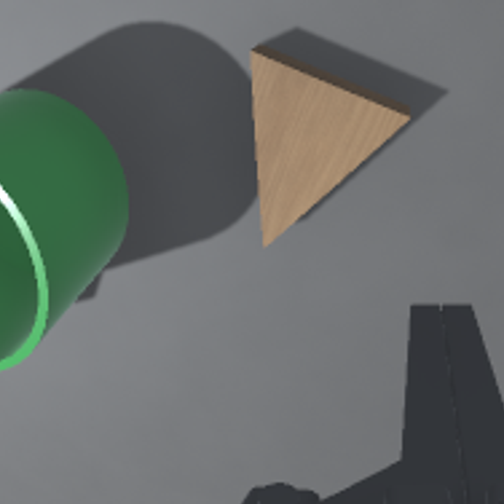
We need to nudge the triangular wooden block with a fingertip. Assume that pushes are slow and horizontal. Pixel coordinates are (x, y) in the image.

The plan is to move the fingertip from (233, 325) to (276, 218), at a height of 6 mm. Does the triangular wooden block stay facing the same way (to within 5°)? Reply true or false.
true
